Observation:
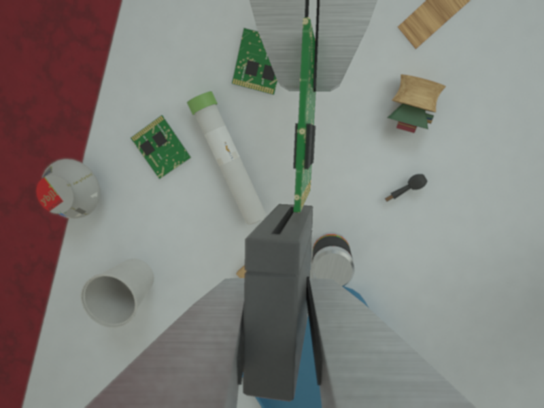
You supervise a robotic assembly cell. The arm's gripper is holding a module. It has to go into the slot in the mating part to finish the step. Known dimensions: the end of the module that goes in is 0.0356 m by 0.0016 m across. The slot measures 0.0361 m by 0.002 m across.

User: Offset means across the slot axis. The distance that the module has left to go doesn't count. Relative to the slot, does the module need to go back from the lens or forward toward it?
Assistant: Forward toward the lens, 8.0 mm.

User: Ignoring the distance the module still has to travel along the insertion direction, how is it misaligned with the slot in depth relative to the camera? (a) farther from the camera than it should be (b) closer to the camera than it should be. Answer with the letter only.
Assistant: a

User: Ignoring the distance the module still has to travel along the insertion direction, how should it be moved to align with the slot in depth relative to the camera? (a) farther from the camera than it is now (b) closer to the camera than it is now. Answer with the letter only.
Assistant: b

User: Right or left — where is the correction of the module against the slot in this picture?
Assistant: Left
